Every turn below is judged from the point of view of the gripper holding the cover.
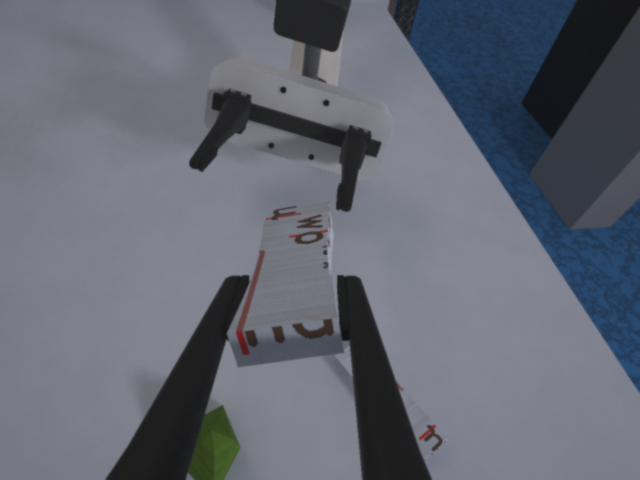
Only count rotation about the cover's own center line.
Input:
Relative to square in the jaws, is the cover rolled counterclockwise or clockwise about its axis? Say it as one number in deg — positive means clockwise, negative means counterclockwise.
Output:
-10
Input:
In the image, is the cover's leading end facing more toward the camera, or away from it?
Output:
away
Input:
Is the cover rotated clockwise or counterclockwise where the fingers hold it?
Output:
counterclockwise
